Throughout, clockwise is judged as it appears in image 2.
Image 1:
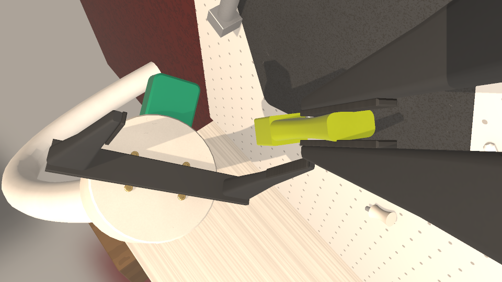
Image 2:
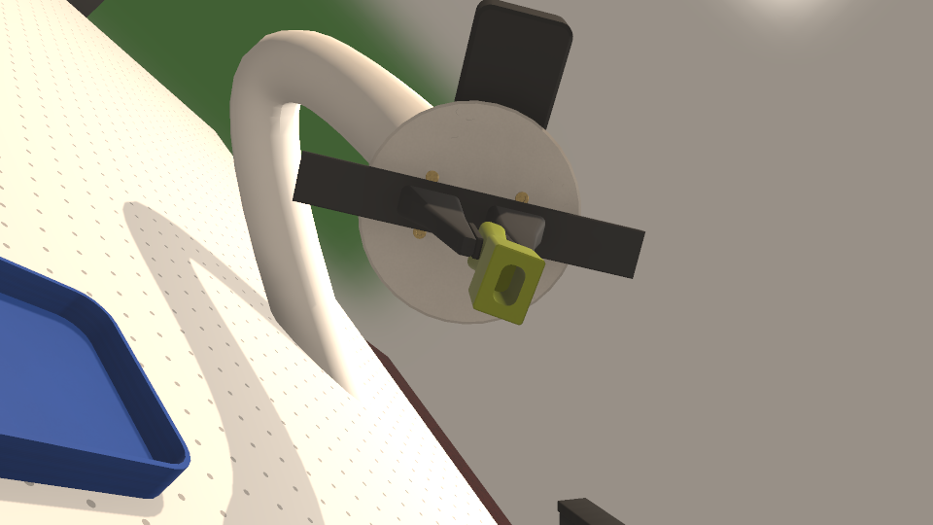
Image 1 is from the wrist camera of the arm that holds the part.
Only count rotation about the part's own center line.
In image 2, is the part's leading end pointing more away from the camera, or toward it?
Toward

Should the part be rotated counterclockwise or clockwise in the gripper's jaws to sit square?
Counterclockwise

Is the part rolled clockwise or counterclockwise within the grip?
Clockwise
